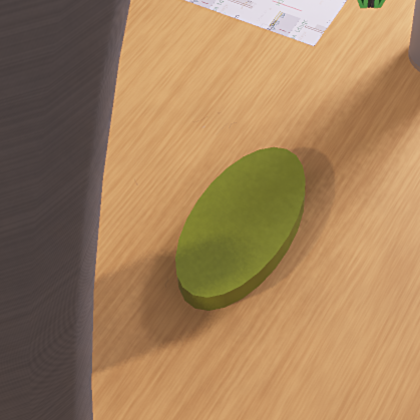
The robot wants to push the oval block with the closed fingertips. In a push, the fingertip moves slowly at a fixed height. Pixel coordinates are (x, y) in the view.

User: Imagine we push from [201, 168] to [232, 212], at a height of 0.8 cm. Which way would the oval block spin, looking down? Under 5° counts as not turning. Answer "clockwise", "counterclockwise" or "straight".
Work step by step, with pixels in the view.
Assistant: In the view, it goes mostly down.
The center of mass is at [242, 224].
The push's line passes through the center of mass.
Pushing down, through the center of mass, slides it with almost no turn.
Answer: straight
